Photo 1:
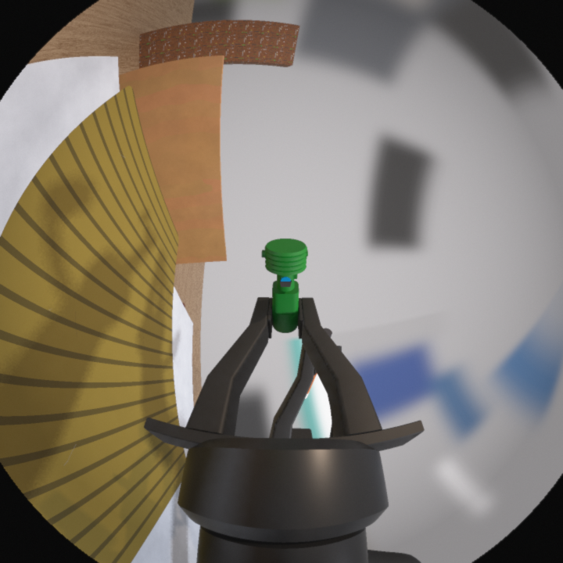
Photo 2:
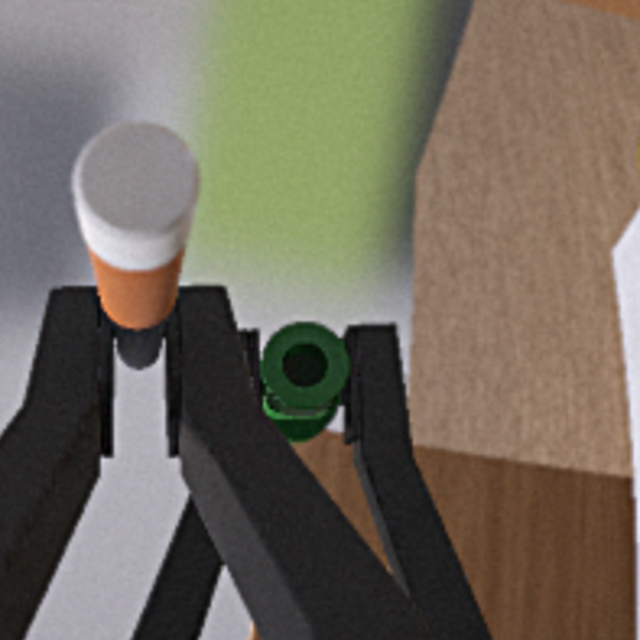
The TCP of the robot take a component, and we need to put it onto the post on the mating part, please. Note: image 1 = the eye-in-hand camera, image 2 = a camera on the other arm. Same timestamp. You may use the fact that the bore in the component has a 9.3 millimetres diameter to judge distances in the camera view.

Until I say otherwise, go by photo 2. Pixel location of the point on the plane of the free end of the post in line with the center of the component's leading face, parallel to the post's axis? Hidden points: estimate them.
(311, 360)
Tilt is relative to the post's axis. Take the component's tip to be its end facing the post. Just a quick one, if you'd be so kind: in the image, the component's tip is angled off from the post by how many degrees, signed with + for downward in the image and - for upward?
-2.1°
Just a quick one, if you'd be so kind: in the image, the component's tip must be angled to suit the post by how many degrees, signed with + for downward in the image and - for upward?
+2.1°
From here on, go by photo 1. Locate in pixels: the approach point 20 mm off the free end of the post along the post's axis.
(333, 311)
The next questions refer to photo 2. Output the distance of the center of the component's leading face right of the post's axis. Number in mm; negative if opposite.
33.5
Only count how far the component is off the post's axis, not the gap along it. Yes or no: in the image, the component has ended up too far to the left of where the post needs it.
No
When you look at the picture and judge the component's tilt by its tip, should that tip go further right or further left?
The tip should go further right.
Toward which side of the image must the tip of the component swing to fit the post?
Right
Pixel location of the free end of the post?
(139, 347)
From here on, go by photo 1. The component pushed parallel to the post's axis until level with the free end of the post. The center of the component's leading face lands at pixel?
(284, 330)
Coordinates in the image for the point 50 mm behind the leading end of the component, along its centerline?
(285, 262)
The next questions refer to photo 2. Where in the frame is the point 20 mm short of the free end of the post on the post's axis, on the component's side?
(139, 360)
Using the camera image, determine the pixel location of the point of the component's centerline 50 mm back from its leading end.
(294, 394)
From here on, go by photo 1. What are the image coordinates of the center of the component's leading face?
(285, 324)
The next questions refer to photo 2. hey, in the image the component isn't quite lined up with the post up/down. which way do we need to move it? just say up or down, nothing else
up
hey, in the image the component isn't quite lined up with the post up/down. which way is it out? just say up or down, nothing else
down
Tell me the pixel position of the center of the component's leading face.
(305, 364)
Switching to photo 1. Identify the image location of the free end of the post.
(326, 331)
